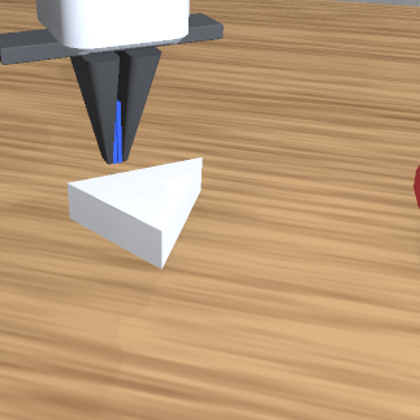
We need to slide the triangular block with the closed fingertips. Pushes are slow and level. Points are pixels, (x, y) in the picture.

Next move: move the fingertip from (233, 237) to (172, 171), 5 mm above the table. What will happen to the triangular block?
It slides, and turns counterclockwise by about 30° (seen from above).
